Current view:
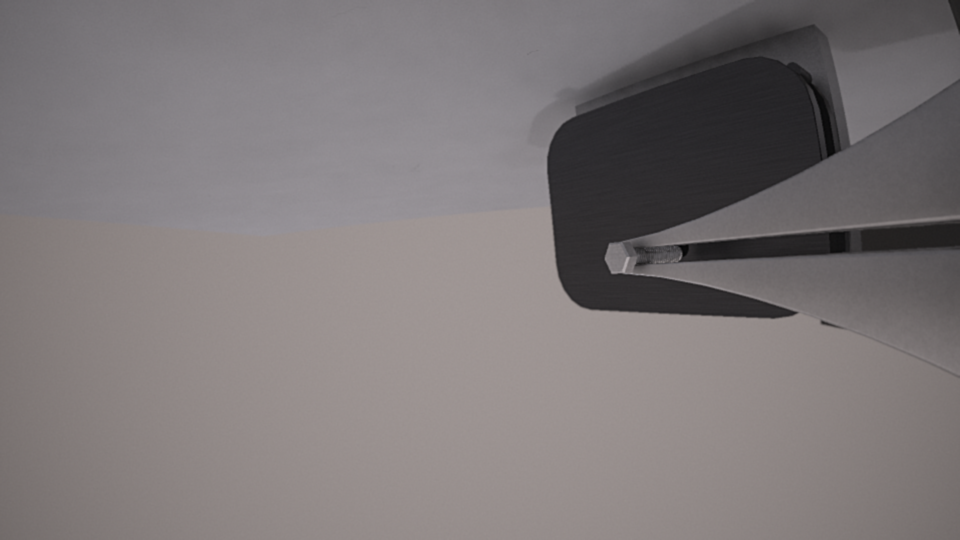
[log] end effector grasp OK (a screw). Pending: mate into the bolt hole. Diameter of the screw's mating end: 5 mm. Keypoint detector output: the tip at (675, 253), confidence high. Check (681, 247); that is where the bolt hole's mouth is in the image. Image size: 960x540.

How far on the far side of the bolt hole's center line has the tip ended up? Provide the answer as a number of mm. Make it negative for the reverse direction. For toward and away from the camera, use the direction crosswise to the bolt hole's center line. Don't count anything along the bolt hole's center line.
-2.3
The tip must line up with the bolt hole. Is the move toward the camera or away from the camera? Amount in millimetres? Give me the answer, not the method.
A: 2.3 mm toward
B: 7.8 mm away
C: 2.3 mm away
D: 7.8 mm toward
C
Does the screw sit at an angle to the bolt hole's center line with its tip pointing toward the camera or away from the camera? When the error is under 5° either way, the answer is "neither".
neither
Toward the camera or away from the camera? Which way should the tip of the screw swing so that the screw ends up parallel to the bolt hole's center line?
away
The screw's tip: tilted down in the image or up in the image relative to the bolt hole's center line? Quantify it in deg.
down, 1°
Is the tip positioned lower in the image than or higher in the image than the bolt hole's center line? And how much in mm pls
lower, 1.6 mm
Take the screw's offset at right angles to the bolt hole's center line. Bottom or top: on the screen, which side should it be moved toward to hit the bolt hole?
top
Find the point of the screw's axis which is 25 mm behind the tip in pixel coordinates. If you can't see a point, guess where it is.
(617, 257)
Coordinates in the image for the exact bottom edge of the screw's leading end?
(676, 261)
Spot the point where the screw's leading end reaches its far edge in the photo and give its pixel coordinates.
(669, 254)
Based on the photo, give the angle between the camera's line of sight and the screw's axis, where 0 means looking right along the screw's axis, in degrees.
37°
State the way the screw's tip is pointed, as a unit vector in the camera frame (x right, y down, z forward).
[0.86, -0.08, 0.50]
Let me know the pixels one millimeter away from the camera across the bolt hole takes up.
2.7
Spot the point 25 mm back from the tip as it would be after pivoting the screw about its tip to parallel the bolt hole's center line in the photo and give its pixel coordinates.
(620, 259)
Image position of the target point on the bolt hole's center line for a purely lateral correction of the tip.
(668, 248)
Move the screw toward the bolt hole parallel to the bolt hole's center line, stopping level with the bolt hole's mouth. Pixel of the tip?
(687, 252)
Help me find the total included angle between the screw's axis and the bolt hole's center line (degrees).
3°
